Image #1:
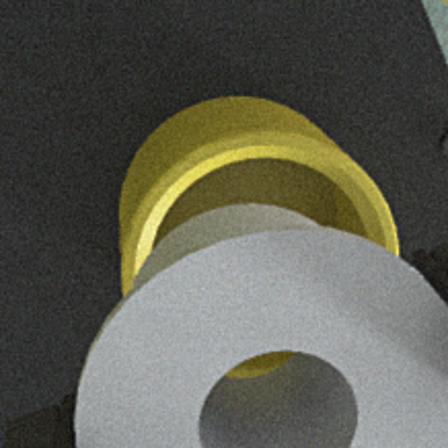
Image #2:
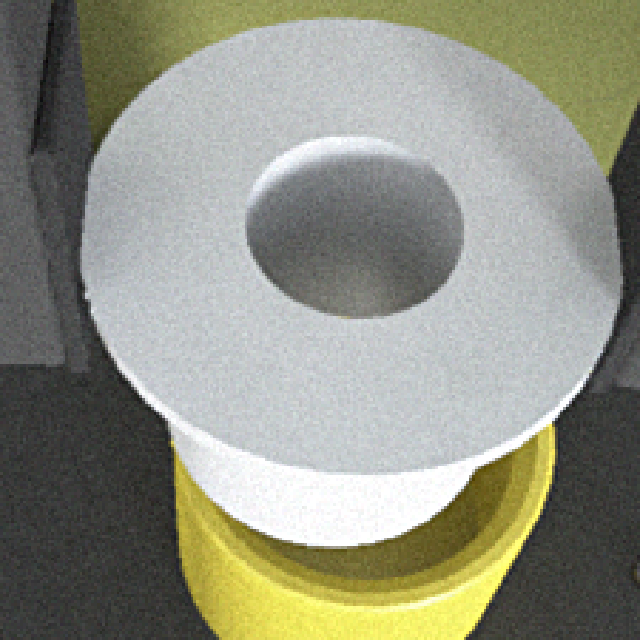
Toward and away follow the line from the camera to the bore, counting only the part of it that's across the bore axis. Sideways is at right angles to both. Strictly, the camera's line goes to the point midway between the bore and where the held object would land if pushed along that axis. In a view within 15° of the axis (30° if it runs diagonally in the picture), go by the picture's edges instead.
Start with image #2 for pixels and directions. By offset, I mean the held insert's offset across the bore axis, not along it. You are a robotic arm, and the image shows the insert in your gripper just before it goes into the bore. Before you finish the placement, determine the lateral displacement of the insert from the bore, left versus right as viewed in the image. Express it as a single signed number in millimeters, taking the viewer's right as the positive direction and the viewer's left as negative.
-4 mm
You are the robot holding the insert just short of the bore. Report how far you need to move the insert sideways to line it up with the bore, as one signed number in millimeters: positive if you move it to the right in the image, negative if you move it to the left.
+4 mm
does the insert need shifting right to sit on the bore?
yes
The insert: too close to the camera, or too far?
Too close
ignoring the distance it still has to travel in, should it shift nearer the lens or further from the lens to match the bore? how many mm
further from the lens, 2 mm
